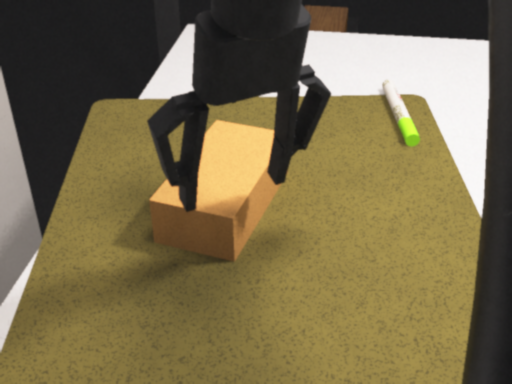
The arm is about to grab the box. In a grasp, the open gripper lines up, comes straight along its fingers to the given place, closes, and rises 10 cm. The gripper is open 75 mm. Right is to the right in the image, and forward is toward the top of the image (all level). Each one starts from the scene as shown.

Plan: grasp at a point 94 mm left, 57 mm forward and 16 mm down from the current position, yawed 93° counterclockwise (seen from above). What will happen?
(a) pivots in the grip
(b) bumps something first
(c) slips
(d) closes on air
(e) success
d

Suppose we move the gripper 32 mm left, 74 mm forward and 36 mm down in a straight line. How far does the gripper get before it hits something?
About 51 mm

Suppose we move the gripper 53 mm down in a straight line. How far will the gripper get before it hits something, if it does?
All the way
